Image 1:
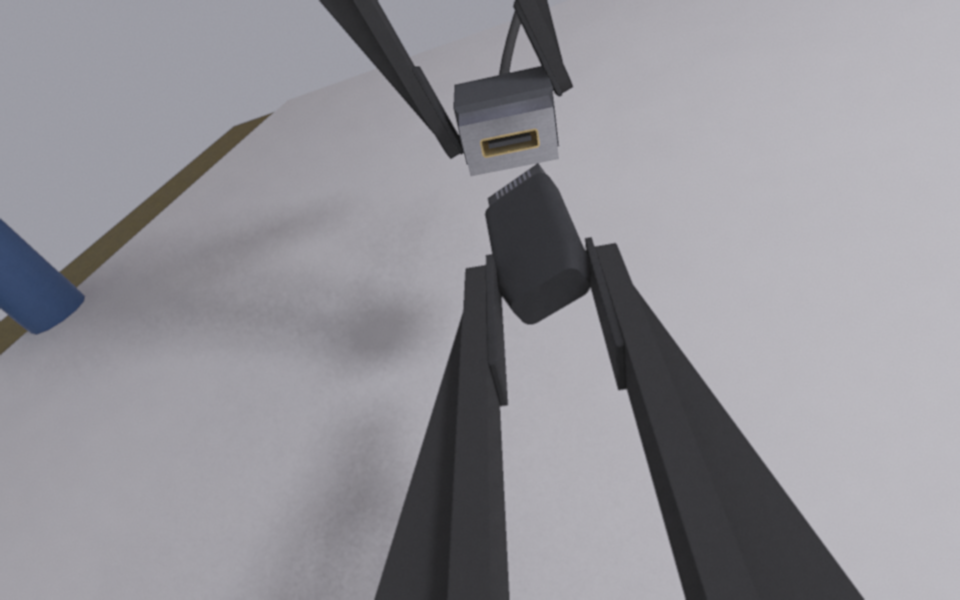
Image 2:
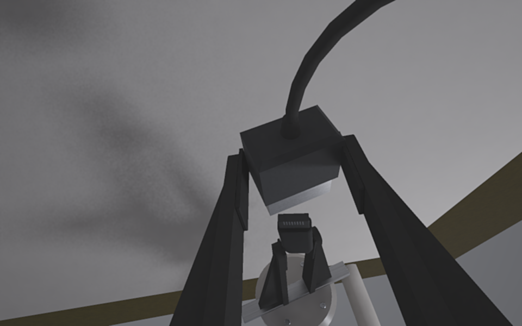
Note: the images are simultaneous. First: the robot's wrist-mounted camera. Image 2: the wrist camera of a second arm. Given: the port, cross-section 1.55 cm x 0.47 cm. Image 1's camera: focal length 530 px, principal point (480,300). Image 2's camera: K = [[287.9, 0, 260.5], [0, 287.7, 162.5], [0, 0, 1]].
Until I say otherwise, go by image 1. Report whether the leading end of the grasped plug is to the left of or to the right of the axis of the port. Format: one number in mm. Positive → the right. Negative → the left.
0.0
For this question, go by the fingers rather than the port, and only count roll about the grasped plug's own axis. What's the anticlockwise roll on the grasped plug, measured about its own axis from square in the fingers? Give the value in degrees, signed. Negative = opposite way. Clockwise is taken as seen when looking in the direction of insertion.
25
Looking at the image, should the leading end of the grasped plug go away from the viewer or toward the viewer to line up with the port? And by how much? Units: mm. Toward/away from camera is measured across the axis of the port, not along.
0.1 mm away
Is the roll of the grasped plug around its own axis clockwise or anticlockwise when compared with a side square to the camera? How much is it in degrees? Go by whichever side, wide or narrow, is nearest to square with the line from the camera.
19 deg anticlockwise
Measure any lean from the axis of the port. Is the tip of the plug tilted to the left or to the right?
The tip is tilted to the left.
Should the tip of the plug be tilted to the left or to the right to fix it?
The tip should be tilted to the right.
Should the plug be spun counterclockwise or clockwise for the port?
Clockwise
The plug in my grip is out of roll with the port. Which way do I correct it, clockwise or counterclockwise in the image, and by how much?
Clockwise, by 25°.
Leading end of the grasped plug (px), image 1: (516,186)
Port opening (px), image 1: (510,143)
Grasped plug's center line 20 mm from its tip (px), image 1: (529,229)
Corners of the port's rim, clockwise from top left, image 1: (481,141), (536,129), (538,145), (484,156)
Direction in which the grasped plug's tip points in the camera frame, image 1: [-0.08, -0.62, 0.78]
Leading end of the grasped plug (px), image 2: (293,217)
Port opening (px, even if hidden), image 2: (292,188)
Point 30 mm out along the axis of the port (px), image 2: (293,220)
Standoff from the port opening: 25.8 mm
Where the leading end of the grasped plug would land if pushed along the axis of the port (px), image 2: (292,189)
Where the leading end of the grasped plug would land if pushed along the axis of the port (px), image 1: (509,143)
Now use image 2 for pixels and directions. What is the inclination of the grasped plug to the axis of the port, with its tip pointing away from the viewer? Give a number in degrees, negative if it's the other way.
-2
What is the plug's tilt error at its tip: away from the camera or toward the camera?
The tip is off by 2° toward the camera.
